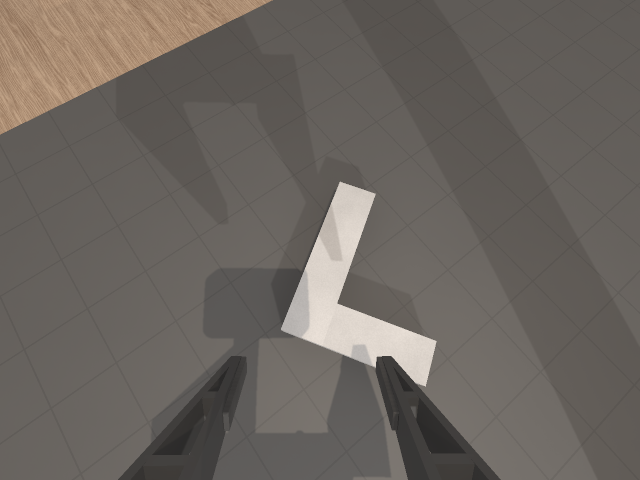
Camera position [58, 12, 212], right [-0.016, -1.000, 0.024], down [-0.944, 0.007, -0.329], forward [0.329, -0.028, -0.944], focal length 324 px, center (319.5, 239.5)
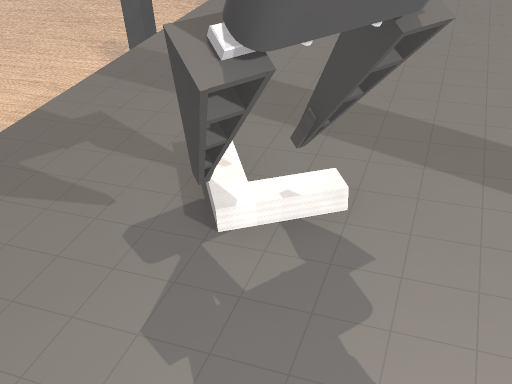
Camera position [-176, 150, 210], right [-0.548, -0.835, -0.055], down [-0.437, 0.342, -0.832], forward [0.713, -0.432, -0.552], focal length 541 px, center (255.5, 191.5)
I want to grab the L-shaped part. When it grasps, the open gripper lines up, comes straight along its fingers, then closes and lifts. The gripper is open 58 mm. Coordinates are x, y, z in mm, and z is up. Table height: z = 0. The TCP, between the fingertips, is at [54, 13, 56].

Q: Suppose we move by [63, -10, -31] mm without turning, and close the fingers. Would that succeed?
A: No.

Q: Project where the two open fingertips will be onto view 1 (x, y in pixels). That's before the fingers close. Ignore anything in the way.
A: [280, 250] and [375, 250]

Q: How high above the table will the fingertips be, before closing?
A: 25 mm

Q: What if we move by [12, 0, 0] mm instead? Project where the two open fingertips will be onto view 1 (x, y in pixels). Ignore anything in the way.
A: [248, 334] and [373, 335]

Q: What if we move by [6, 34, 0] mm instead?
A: [173, 351] and [301, 351]
